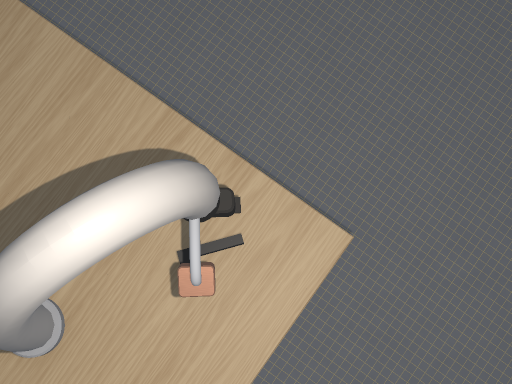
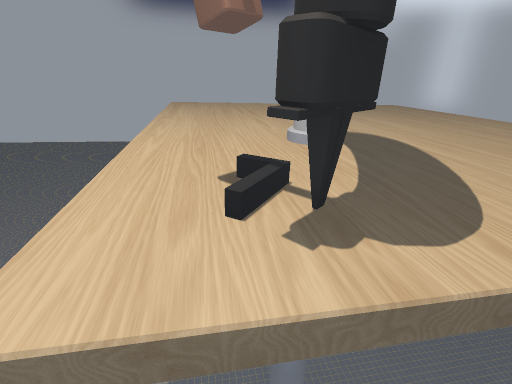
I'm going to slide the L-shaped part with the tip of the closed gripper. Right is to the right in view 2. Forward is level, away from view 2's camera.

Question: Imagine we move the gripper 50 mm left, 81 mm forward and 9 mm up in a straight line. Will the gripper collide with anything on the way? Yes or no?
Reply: Yes
